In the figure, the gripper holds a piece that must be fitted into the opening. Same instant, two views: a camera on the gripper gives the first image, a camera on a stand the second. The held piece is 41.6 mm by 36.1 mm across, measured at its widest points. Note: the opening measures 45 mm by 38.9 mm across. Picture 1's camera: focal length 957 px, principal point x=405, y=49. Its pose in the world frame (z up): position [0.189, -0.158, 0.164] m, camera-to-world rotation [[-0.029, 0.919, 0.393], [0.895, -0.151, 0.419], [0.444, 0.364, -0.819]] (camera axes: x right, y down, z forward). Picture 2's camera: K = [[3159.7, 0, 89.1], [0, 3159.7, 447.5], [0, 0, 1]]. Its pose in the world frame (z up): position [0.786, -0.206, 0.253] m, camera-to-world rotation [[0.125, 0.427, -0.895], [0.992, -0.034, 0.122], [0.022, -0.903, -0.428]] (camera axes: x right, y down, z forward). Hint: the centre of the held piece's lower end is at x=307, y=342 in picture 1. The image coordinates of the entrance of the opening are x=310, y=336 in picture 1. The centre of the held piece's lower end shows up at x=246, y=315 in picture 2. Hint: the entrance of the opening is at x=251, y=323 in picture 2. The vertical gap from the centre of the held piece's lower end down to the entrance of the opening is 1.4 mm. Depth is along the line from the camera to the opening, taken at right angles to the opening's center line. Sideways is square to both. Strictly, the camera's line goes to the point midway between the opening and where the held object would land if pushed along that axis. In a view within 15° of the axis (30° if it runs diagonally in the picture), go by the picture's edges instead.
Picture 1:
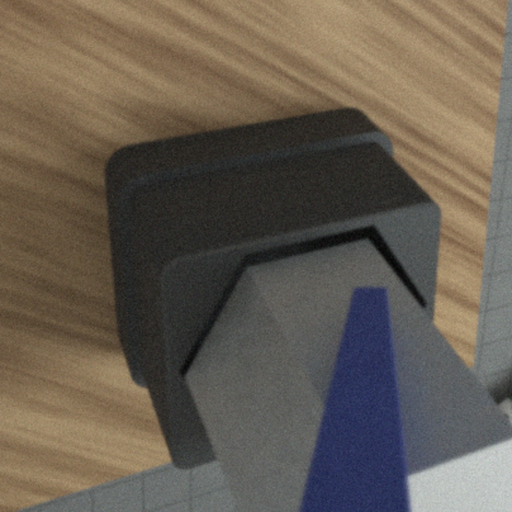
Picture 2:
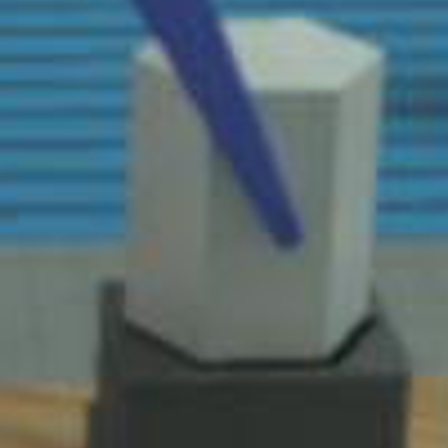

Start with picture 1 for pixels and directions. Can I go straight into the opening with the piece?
Yes. It's lined up and straight, so push it straight in.
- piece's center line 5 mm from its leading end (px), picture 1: x=318, y=361
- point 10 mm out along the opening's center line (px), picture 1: x=332, y=373
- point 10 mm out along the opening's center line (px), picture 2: x=254, y=268
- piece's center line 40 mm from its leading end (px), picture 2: x=257, y=92
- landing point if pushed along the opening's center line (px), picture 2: x=246, y=323
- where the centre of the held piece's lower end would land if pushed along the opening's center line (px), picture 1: x=304, y=337
